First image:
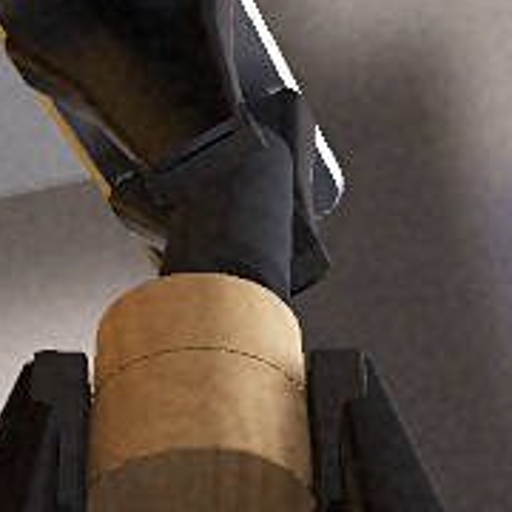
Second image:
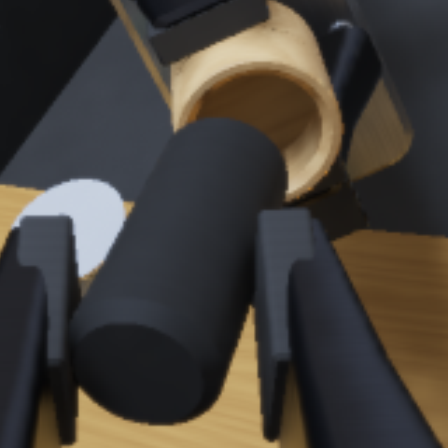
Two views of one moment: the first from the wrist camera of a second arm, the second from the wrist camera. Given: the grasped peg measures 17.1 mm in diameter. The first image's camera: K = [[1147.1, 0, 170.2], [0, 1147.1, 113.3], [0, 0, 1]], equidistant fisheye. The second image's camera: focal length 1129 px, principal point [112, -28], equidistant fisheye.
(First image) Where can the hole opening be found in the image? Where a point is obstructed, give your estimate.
[198, 342]
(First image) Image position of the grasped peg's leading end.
[220, 304]
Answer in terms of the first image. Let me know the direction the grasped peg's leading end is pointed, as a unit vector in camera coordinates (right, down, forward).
[-0.11, 0.38, -0.92]
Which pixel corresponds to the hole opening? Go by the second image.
[258, 136]
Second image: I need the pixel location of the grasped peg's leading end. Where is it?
[226, 168]
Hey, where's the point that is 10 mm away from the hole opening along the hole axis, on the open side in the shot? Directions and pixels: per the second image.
[265, 172]
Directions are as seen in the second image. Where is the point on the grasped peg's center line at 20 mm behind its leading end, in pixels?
[190, 254]
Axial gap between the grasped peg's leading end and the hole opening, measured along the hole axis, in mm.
10 mm
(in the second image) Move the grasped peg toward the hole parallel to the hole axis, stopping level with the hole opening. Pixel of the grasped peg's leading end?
[222, 132]
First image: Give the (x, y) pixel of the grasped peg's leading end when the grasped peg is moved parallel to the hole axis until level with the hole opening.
[222, 365]
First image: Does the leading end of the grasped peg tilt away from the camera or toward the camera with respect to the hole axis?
Toward
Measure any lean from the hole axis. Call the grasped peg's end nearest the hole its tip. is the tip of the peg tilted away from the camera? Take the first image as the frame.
no
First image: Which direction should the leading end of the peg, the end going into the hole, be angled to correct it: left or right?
right
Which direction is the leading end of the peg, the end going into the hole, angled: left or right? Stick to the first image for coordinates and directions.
left
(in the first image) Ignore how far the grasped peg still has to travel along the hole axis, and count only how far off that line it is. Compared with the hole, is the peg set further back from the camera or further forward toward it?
Further back
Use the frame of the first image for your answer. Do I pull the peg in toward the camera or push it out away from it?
Pull it in toward the camera, 4 mm.
